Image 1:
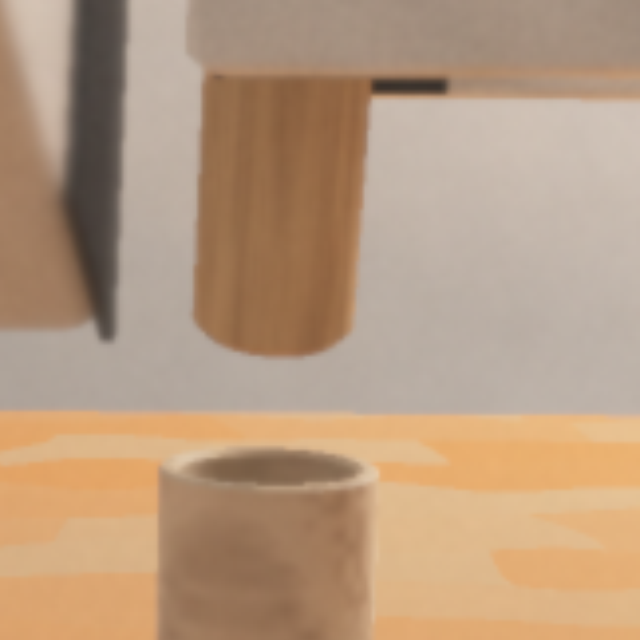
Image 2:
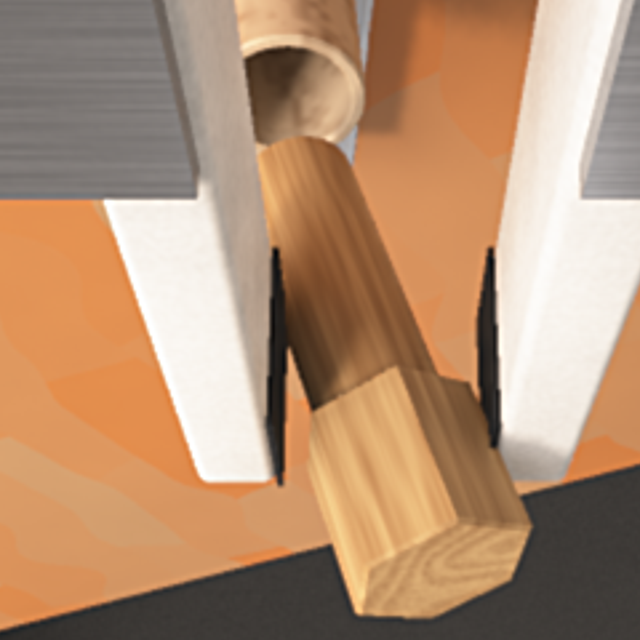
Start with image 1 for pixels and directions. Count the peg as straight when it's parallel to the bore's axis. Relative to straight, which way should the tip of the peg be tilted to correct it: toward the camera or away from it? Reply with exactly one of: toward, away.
toward
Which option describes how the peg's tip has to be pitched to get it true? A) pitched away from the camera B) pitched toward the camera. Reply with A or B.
B
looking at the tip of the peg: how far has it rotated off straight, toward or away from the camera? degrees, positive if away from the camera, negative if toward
+13.2°
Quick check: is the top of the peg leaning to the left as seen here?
No.
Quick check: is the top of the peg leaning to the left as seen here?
No.
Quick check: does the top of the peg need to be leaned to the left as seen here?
Yes.
